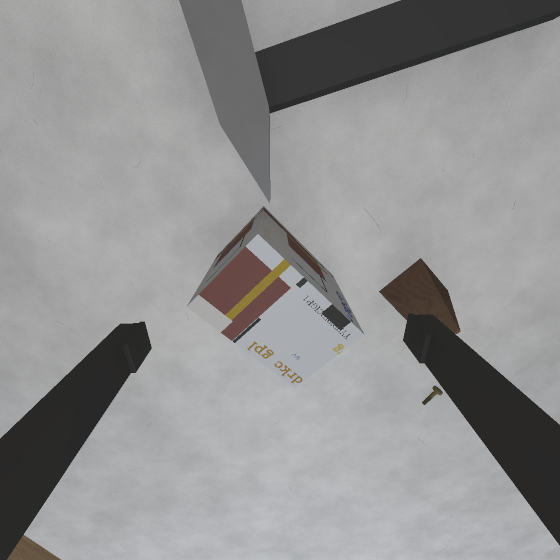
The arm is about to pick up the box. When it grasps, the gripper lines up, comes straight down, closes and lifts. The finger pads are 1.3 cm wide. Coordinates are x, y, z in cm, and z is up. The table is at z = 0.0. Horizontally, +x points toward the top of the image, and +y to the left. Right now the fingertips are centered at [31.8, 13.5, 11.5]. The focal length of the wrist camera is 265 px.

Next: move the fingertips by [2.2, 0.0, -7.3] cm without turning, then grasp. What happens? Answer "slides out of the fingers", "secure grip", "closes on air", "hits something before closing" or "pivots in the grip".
slides out of the fingers
